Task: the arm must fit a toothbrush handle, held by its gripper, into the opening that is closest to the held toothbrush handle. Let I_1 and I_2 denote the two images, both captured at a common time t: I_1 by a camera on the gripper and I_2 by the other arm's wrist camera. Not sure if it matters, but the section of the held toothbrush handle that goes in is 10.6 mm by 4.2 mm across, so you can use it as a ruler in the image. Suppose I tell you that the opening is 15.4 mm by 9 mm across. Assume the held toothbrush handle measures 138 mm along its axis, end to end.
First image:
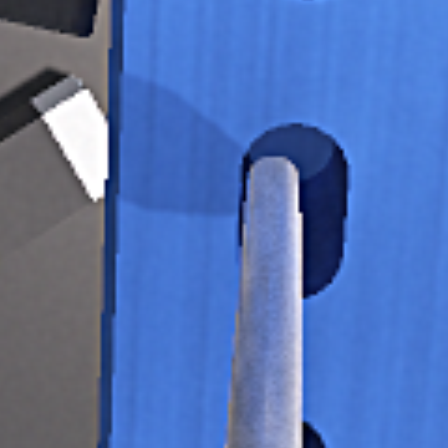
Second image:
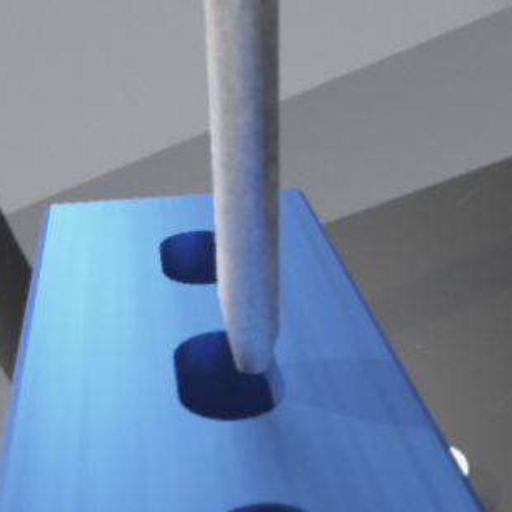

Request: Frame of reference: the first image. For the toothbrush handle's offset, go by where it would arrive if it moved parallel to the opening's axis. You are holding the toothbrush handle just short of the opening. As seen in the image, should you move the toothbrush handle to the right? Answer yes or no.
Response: Yes
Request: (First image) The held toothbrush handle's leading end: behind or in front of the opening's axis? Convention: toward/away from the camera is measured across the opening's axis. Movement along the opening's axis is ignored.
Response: In front
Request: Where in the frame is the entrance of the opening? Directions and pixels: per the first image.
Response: [292, 213]
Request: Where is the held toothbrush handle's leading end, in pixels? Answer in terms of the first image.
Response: [271, 204]
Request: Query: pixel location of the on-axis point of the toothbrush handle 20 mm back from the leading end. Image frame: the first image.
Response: [268, 287]
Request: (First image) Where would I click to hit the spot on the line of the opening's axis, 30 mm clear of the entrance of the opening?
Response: [292, 345]
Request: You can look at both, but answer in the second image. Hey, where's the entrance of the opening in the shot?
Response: [227, 371]
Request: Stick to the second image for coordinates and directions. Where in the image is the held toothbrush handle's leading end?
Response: [249, 354]
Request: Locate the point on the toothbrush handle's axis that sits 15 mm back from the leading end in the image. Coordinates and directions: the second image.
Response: [244, 176]
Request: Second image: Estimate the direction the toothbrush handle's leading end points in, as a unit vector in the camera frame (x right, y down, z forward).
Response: [0.03, 0.84, 0.55]
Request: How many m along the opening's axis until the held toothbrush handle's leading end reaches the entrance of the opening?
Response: 0.0023 m
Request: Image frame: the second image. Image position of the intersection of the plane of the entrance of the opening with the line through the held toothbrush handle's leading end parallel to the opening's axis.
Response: [249, 377]
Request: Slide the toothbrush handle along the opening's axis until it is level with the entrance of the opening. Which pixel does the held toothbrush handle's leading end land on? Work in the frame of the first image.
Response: [271, 196]
